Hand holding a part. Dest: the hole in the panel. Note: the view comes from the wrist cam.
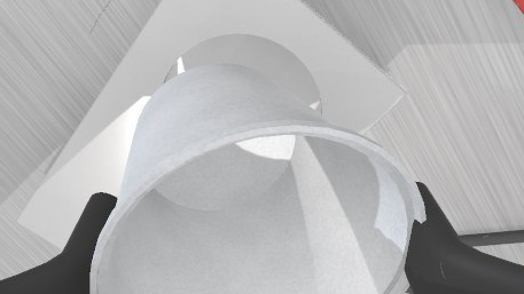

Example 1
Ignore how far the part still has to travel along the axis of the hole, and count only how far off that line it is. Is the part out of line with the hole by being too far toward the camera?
No
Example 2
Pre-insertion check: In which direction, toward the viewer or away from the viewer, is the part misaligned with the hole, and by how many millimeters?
Away from the viewer, 3.4 mm
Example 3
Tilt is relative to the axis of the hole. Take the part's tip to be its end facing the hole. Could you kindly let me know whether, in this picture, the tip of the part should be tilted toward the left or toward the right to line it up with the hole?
The tip should be tilted toward the right.
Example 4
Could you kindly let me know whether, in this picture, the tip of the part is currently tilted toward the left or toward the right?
The tip is tilted toward the left.
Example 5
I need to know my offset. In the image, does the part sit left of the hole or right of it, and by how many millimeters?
Left of it, 4.0 mm
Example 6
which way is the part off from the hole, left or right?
left
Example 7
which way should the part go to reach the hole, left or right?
right
